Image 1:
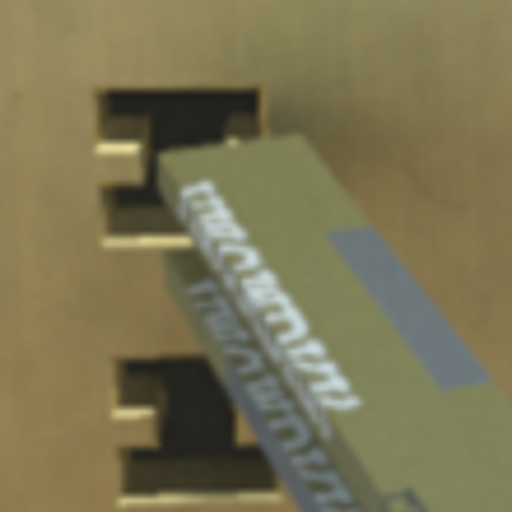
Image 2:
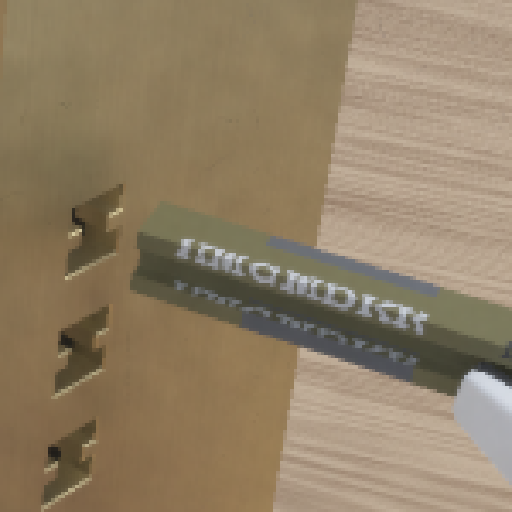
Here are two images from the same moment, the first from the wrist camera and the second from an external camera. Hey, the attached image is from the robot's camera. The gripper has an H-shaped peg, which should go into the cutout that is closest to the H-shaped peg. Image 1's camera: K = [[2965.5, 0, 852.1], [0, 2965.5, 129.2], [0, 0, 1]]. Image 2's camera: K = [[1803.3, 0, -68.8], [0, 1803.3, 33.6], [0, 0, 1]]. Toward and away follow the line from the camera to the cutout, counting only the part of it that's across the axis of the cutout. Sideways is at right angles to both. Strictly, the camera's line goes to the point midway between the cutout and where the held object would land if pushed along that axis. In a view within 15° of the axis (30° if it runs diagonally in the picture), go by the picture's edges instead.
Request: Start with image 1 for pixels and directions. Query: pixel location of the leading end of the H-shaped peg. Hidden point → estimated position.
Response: (233, 210)
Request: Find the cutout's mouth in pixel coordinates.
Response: (182, 165)
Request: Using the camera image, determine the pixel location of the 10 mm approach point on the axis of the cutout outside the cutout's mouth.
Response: (164, 236)
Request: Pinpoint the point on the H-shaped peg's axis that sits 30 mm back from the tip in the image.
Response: (406, 462)
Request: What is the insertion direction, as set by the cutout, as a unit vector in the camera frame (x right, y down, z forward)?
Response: [-0.12, -0.35, 0.93]
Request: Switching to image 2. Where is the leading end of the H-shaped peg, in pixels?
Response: (145, 245)
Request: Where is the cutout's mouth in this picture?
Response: (95, 231)
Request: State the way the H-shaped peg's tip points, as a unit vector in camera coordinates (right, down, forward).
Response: [-0.89, -0.25, 0.38]
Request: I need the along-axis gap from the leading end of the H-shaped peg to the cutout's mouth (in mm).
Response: 4.7 mm
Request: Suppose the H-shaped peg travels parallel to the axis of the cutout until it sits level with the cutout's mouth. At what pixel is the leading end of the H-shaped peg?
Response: (112, 228)
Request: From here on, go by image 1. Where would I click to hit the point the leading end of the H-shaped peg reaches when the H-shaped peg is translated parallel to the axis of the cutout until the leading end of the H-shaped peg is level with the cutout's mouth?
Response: (239, 178)
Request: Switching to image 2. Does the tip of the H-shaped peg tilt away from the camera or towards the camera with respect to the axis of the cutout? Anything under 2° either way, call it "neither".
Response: Towards
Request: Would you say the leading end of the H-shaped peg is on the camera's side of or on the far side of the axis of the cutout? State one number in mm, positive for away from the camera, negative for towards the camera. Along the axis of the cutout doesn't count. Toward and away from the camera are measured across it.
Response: 2.9
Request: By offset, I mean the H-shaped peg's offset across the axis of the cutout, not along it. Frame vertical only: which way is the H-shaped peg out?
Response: Toward the top
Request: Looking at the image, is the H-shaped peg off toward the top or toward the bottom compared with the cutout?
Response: It's off toward the top of the image.
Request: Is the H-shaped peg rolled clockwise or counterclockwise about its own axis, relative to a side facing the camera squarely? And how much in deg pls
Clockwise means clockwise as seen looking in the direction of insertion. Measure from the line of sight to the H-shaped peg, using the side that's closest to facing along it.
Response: Counterclockwise, 32°
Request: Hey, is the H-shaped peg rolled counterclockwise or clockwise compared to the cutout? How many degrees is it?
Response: 0°
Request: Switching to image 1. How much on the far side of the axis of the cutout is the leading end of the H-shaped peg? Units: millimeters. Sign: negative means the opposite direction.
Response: 0.0
